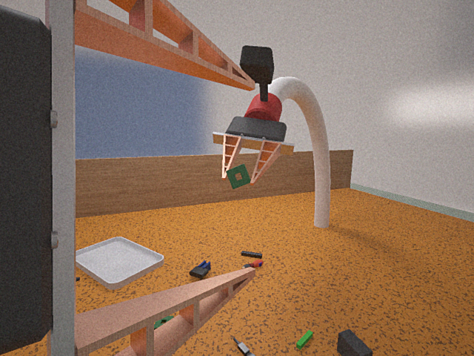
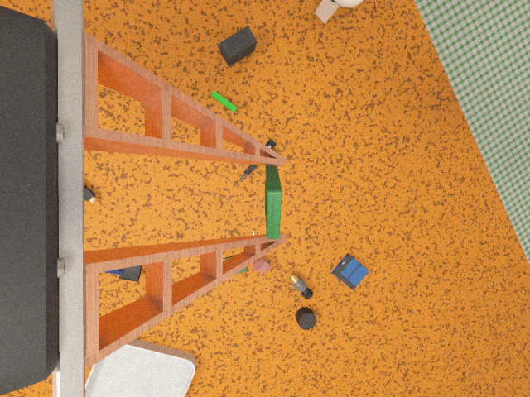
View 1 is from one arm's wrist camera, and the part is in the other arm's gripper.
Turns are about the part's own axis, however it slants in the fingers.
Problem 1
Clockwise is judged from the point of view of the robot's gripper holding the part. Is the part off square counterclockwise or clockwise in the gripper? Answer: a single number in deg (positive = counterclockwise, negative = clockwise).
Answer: -32

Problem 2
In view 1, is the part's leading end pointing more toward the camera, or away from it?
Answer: toward
